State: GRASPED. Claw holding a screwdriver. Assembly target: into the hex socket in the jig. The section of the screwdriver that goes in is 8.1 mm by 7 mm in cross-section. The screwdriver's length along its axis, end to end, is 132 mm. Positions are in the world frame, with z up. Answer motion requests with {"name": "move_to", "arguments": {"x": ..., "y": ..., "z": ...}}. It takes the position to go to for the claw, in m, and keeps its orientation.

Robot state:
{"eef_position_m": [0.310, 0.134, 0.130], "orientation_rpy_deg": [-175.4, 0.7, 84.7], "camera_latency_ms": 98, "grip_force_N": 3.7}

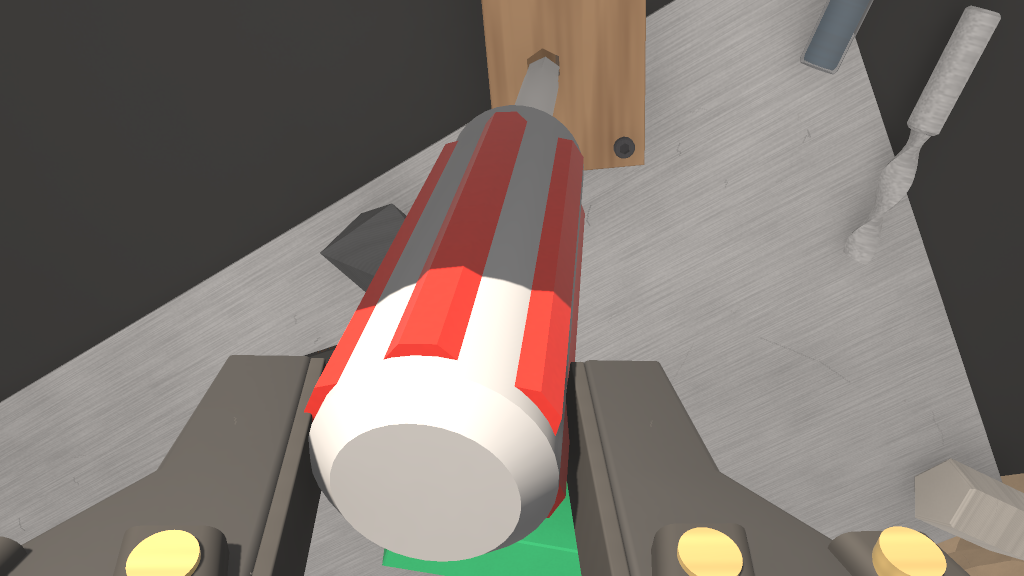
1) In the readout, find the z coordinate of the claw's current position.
0.130 m
